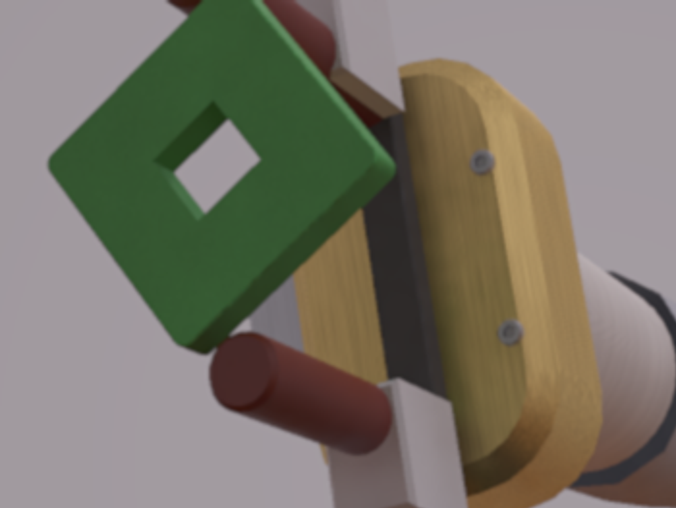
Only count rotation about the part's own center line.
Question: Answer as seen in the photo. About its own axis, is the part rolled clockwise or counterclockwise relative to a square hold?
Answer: counterclockwise

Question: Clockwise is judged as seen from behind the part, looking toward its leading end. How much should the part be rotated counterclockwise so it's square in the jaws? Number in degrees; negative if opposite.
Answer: 29
